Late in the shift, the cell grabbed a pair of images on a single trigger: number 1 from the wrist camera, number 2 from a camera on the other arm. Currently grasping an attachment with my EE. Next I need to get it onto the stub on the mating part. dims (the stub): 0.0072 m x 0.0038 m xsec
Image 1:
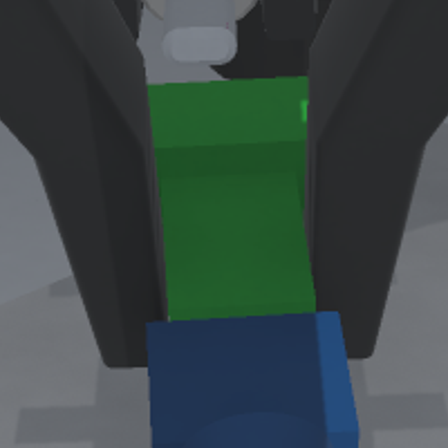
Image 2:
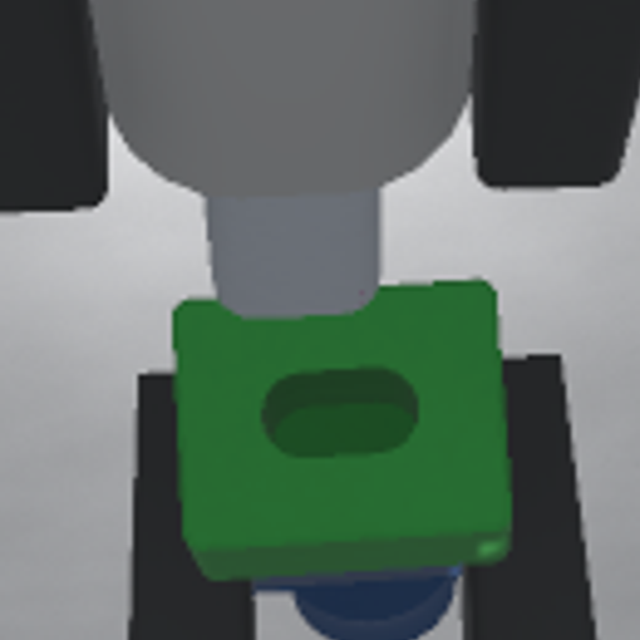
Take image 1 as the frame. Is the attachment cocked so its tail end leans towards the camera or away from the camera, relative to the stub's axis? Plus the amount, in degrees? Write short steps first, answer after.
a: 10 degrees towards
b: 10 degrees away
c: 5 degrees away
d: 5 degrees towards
If it were straight, the attachment would be seen about 26° from end-on
It's seen about 36° from end-on
Its tail end leans 36 - 26 = 10° away from the camera, so its leading end points towards the camera
=> b
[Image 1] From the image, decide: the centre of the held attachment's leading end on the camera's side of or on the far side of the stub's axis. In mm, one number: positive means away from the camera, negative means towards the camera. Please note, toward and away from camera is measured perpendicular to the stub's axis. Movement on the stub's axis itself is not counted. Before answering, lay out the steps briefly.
Image 1: leading end at [221, 141], stub at [199, 50]
Image 2: leading end at [340, 412], stub at [296, 283]
Let g be the gap along the axis, d the offset away from image 1's camera, and s the offset to the right in image 1
s ≈ 1.8 mm
In image 1 it looks 7.6 mm out along the axis: 0.38 g + 0.92 d - 0.02 s = 7.6
In image 2 it looks 6.3 mm out along the axis: 0.42 g - 0.91 d - 0.03 s = 6.3
Solving: g = 17.5 mm, d = 1.1 mm
=> 1.1
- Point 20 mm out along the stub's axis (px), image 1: [199, 145]
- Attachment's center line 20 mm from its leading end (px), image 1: [238, 296]
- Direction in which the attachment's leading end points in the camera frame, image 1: [-0.09, -0.76, 0.64]
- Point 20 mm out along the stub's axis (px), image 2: [304, 453]
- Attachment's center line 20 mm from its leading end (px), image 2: [356, 492]
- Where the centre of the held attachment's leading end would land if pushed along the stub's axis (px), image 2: [338, 259]
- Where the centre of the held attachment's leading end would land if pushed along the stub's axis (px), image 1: [219, 59]
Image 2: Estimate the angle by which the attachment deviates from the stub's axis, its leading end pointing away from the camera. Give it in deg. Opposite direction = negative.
-9
